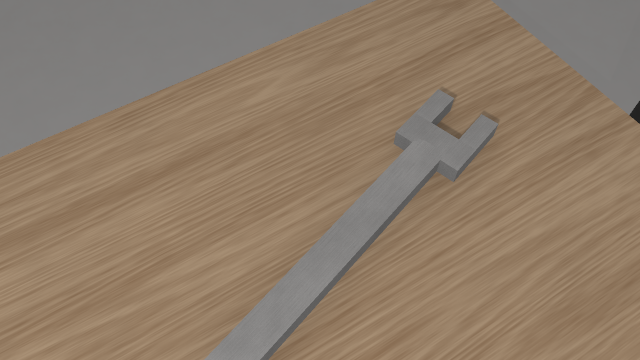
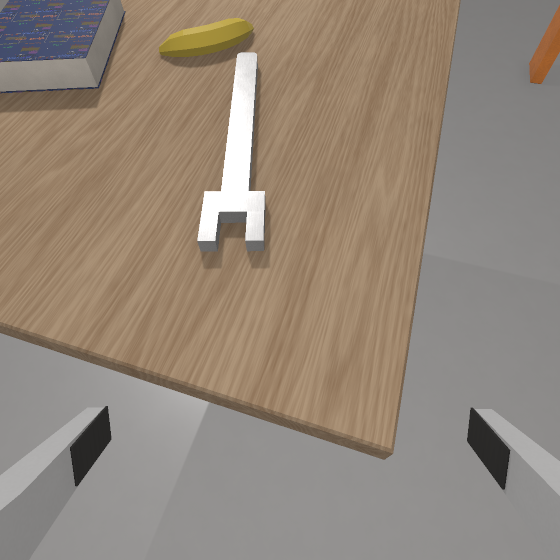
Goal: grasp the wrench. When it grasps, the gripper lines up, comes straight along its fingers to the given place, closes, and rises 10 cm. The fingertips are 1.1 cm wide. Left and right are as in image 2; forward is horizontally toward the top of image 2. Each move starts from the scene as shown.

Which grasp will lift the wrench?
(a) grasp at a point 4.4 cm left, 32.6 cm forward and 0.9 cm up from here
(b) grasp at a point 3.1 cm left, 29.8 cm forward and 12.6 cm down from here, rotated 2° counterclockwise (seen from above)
(b)

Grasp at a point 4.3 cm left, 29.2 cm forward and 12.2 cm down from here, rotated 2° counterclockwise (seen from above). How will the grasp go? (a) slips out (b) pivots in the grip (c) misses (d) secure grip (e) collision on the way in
d

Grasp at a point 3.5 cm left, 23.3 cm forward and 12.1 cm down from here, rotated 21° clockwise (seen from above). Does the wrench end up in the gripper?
No.

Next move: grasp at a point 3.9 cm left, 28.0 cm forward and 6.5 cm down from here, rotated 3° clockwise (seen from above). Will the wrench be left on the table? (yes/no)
yes

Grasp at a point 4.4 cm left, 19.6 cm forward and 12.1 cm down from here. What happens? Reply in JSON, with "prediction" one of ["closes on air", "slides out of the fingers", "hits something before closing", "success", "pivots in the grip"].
{"prediction": "pivots in the grip"}

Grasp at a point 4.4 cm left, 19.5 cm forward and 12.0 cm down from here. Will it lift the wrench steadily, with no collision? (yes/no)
no
